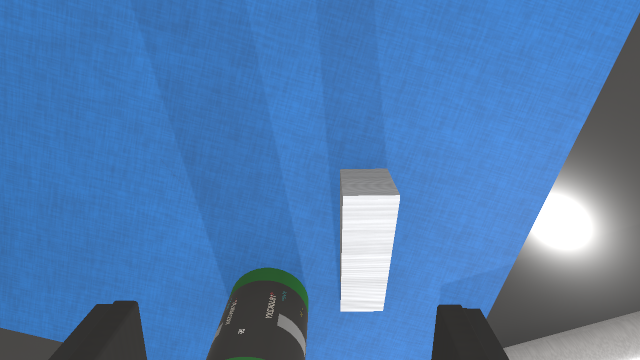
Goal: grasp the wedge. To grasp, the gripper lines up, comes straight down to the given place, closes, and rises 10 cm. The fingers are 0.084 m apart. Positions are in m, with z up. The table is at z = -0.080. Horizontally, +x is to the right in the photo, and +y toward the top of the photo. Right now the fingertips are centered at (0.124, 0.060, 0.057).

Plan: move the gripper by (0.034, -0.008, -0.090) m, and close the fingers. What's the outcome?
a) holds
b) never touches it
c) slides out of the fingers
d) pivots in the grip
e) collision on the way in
b

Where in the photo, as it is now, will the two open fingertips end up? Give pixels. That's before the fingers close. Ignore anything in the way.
(287, 230) and (454, 232)

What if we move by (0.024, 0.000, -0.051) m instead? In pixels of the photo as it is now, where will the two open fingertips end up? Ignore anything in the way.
(253, 253) and (459, 256)

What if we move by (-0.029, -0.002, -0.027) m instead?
(97, 291) and (332, 293)

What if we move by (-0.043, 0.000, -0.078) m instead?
(121, 225) and (299, 227)

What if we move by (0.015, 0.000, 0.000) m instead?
(195, 339) and (484, 343)

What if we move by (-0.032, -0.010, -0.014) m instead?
(70, 332) and (322, 335)

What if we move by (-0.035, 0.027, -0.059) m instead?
(110, 185) and (316, 187)
